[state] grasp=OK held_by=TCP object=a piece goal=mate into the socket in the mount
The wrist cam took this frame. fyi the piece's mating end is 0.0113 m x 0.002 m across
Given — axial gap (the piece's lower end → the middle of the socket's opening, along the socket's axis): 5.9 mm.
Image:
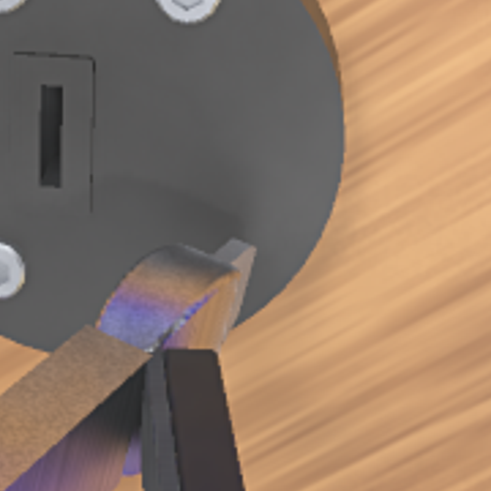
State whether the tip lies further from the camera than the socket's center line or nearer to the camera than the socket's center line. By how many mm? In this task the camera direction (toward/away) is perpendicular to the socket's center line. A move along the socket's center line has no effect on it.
7 mm further
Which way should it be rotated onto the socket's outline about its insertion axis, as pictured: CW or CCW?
CCW
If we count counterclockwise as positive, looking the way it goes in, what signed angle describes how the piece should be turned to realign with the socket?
12.0°
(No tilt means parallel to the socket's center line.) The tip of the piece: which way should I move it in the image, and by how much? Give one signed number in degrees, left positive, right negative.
18.4°
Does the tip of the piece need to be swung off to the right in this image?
No.
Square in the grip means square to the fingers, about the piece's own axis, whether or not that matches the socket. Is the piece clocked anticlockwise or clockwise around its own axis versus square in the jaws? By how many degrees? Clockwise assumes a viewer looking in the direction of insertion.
12.3 degrees clockwise
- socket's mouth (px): (50, 136)
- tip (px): (241, 278)
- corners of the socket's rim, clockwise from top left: (40, 84), (62, 86), (60, 188), (38, 186)
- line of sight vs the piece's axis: 29.2 degrees
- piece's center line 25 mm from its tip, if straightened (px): (230, 385)
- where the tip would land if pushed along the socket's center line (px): (243, 257)
